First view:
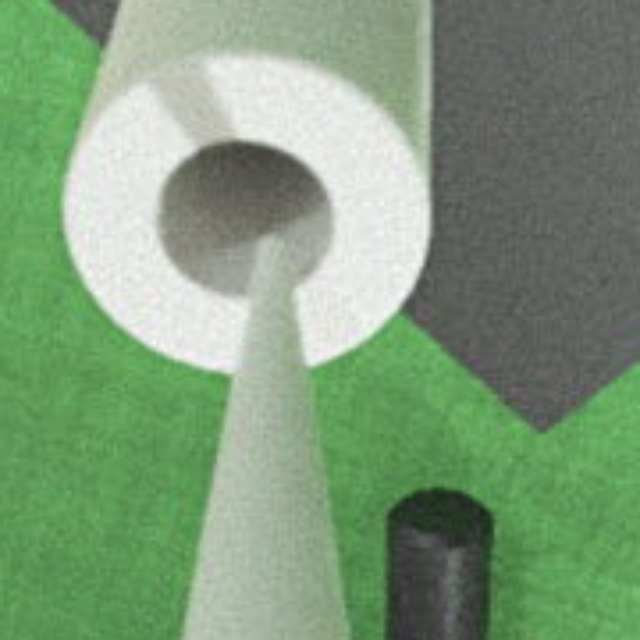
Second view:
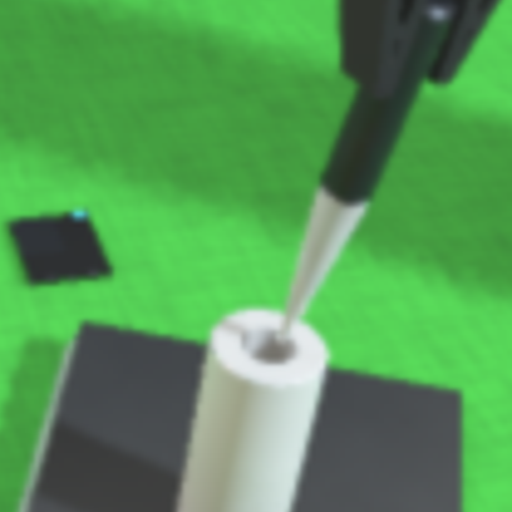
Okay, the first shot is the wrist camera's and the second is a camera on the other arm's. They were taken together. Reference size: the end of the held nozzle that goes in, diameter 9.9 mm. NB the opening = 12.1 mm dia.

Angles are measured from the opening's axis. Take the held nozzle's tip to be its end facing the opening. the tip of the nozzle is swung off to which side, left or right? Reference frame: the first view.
left

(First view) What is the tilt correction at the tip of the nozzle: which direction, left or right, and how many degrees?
Right, 4°

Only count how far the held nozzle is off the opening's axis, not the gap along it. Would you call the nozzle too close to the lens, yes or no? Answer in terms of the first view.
No

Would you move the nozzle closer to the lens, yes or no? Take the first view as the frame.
Yes

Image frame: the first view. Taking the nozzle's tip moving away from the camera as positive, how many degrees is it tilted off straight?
-8°

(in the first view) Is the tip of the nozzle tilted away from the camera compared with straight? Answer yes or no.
no

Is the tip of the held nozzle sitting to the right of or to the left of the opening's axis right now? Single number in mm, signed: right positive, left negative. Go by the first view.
+2.2

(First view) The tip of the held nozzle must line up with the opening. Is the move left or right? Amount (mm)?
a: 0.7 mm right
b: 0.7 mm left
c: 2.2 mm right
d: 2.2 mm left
d
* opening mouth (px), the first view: x=244, y=221
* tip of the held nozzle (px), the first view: x=274, y=248
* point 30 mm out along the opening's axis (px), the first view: x=201, y=488
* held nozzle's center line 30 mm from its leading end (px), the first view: x=267, y=585
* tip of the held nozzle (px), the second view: x=281, y=339
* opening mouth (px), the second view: x=269, y=345
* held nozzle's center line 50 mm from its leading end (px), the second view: x=362, y=149
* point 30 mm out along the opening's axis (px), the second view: x=295, y=225
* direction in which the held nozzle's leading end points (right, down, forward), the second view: [-0.26, 0.69, 0.67]
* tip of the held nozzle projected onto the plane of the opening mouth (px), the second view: x=280, y=345
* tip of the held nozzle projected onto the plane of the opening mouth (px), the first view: x=275, y=236

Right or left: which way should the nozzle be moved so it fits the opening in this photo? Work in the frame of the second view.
left

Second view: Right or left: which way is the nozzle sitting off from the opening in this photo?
right

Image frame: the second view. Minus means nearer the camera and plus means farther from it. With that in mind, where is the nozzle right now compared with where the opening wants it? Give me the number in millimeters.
+0.8 mm

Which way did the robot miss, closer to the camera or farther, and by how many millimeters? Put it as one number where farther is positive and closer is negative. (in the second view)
+0.8 mm
